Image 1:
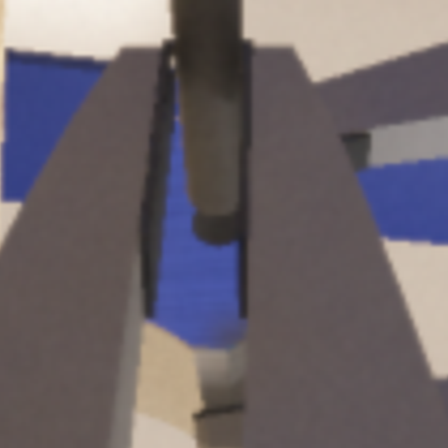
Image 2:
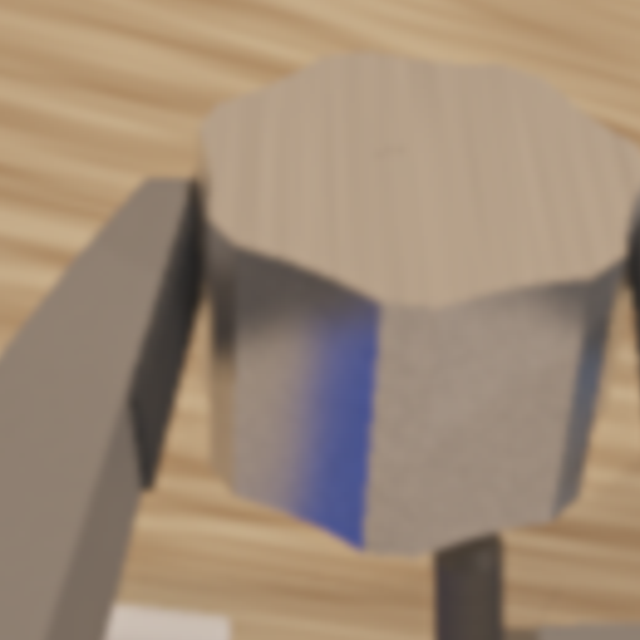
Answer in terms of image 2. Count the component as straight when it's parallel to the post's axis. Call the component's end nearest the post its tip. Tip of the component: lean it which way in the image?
Right

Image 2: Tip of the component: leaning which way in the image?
Left

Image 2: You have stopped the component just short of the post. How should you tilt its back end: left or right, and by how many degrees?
Left, 5°

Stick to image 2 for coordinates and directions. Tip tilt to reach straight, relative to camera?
2° toward the camera.

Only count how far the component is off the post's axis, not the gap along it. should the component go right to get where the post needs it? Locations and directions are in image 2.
yes

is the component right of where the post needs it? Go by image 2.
no
